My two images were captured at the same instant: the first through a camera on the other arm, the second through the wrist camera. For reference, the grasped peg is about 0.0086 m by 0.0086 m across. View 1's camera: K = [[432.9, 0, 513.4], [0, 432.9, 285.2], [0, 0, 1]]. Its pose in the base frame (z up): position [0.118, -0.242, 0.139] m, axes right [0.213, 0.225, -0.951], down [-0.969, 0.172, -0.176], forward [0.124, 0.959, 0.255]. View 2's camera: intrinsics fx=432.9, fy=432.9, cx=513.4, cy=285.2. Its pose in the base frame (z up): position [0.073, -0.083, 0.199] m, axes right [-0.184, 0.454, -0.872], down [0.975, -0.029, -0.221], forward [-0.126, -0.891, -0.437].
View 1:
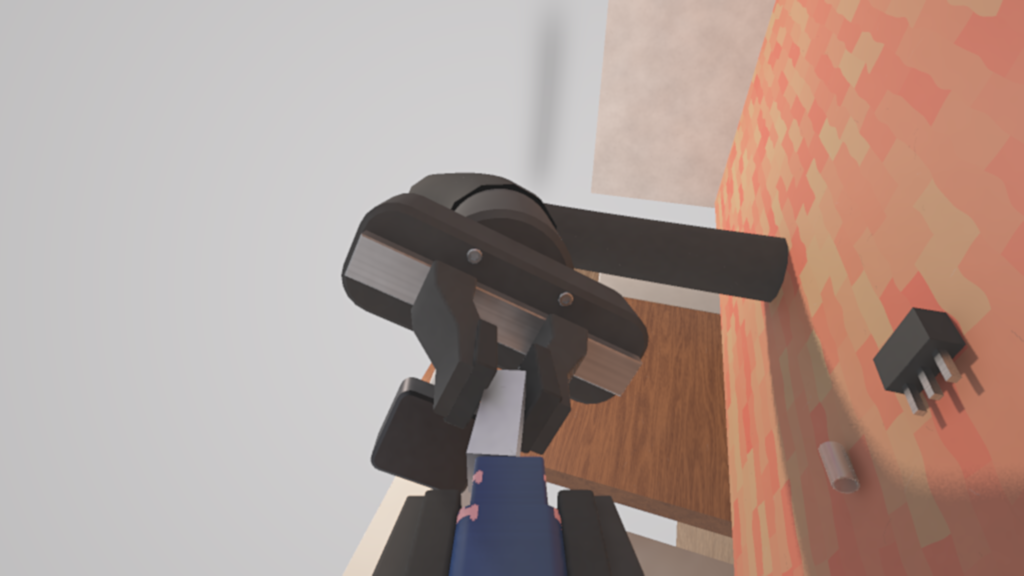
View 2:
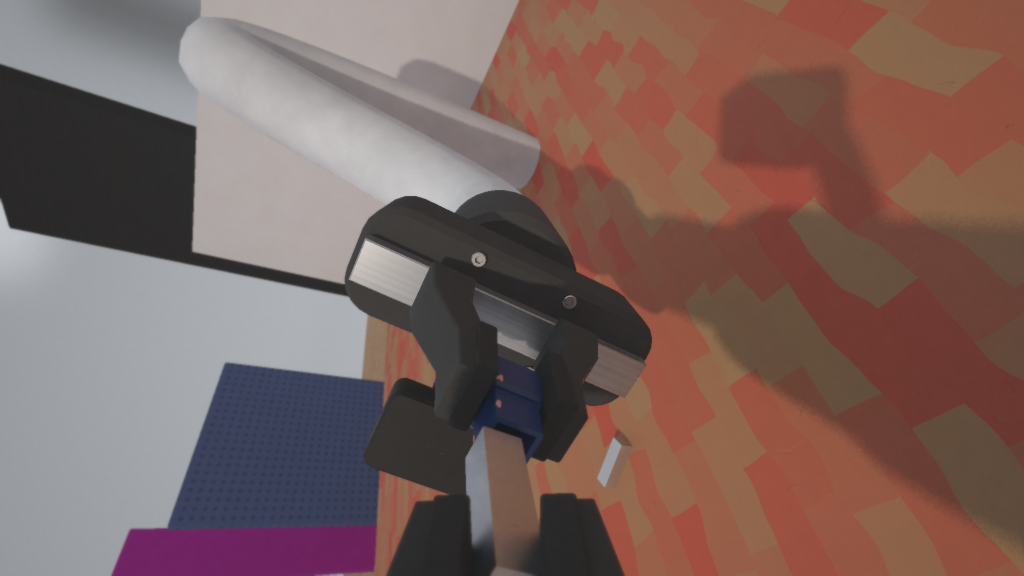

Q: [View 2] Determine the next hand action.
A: Tilt the grasped peg's rear end 4 degrees left, pivoting on its leading end. Shift the grasped peg 3.0 mm right and 1.3 mm farther from the camera. Then guide it straight in.

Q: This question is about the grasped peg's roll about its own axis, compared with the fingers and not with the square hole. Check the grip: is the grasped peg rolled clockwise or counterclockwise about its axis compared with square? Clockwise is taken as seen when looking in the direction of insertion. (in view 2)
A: Clockwise
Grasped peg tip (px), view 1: [491, 474]
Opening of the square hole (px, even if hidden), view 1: [509, 484]
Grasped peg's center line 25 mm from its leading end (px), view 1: [505, 395]
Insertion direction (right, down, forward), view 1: [0.00, 0.32, -0.95]
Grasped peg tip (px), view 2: [493, 448]
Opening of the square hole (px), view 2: [507, 446]
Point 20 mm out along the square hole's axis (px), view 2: [511, 527]
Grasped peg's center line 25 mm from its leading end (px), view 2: [506, 565]
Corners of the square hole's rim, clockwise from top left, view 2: [497, 421], [536, 437], [517, 469], [478, 455]
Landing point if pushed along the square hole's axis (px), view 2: [493, 441]
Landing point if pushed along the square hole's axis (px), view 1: [490, 483]

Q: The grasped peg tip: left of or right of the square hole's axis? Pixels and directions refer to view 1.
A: Left

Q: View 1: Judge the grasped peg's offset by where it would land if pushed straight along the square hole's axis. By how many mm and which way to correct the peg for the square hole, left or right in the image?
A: 3.2 mm right

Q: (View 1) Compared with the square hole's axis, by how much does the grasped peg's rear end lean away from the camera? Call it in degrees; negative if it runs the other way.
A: 0

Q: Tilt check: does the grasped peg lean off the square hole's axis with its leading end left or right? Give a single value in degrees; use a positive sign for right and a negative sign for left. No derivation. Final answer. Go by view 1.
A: -5

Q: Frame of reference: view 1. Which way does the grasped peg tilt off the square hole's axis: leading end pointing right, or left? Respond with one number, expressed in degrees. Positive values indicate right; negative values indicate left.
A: -5
